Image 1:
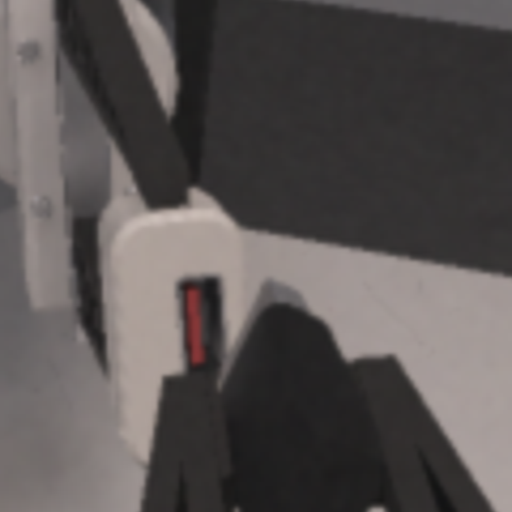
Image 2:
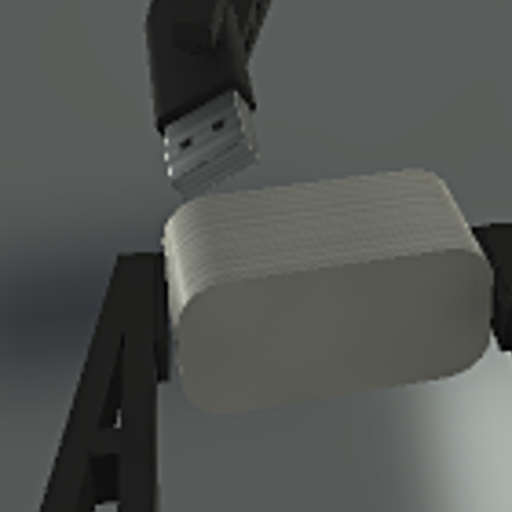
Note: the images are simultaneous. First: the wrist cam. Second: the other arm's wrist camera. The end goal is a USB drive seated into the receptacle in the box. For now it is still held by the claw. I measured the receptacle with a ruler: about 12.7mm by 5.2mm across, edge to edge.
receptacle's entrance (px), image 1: (202, 327)
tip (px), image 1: (260, 331)
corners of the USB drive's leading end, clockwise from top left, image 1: (266, 275), (302, 292), (254, 387), (218, 371)
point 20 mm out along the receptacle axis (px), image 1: (234, 377)
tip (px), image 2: (215, 171)
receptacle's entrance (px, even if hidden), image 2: (294, 259)
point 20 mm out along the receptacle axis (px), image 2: (264, 165)
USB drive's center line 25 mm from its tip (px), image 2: (197, 65)
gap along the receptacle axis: 24.0 mm
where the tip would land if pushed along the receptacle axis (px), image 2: (243, 284)
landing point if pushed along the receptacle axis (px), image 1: (219, 278)

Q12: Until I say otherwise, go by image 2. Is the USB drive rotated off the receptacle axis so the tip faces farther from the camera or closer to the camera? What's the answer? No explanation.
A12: farther

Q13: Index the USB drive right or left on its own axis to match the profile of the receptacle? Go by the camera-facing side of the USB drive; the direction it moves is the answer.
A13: right

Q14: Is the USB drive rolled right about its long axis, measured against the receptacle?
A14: no

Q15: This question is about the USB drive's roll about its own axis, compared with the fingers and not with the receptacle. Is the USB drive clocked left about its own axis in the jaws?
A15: yes

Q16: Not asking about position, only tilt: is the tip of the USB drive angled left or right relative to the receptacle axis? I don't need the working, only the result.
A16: left

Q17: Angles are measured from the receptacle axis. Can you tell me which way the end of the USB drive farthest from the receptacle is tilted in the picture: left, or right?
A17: Right

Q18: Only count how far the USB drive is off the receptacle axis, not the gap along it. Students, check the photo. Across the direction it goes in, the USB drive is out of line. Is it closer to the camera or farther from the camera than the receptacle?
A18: Farther

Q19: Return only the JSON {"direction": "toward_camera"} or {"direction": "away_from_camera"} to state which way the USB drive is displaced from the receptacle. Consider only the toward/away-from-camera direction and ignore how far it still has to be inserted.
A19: {"direction": "away_from_camera"}

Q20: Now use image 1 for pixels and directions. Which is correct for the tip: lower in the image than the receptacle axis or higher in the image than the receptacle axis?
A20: higher

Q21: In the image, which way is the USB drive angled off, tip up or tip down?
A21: Tip up

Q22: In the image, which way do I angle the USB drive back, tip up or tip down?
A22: Tip down
